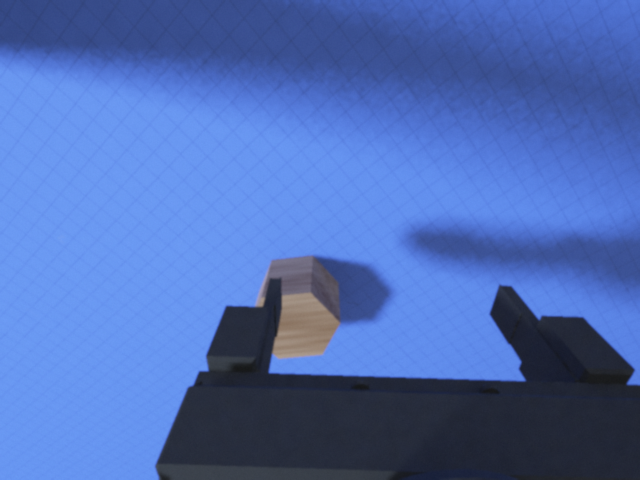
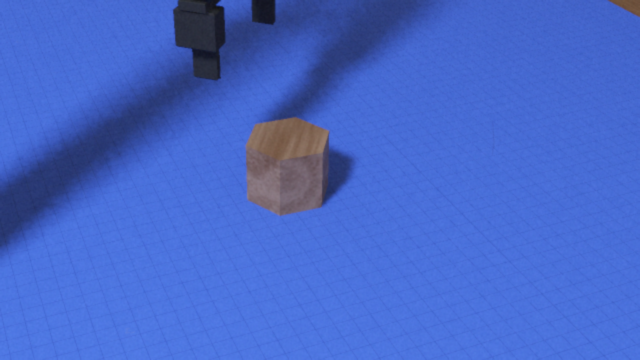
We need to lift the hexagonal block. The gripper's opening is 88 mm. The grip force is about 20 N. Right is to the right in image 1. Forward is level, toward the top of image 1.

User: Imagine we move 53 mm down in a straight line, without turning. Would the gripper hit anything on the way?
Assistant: No.
